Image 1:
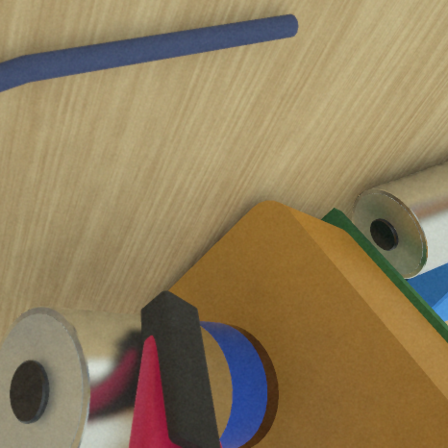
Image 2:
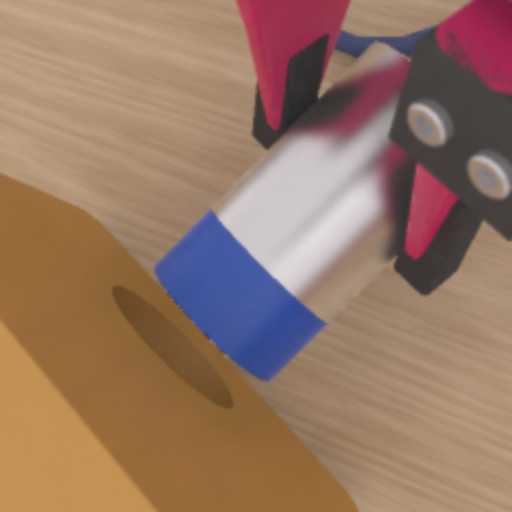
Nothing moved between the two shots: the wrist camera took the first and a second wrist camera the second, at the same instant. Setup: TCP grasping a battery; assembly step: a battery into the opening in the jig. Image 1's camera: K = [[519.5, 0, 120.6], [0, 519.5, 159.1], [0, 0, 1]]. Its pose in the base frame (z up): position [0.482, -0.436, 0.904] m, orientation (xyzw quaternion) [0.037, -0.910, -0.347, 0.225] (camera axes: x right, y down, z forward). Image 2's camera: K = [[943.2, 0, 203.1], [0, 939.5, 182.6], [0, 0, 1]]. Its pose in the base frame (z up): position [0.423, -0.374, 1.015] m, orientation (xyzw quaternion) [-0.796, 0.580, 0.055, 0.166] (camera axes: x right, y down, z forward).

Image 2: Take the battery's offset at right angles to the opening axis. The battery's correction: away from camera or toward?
Away from the camera.
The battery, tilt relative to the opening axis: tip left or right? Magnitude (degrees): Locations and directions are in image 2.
0°
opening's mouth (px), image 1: (224, 384)
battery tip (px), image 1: (215, 383)
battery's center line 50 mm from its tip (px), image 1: (32, 391)
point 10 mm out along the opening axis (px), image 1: (199, 385)
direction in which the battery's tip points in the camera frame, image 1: [0.70, 0.26, 0.67]
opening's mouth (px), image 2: (173, 345)
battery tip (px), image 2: (211, 323)
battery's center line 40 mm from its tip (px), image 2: (389, 144)
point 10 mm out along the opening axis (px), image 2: (216, 301)
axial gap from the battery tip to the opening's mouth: 7.1 mm
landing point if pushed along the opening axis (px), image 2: (180, 354)
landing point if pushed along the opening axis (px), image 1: (233, 382)
